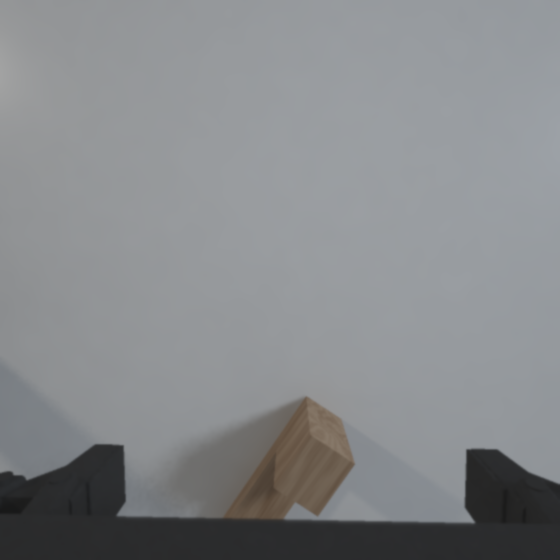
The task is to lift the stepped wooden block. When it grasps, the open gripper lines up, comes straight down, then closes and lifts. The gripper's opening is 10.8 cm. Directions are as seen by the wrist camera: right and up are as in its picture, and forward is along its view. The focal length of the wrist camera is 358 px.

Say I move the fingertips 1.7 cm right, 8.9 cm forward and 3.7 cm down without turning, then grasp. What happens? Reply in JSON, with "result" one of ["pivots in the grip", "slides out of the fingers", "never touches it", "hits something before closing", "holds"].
{"result": "holds"}

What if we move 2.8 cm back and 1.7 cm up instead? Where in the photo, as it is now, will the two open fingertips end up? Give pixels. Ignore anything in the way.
(77, 465) and (524, 471)

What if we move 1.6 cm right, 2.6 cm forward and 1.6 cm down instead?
(193, 477) and (470, 481)

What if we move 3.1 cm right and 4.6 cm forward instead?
(236, 418) and (481, 420)

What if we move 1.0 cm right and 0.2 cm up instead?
(157, 466) and (498, 470)
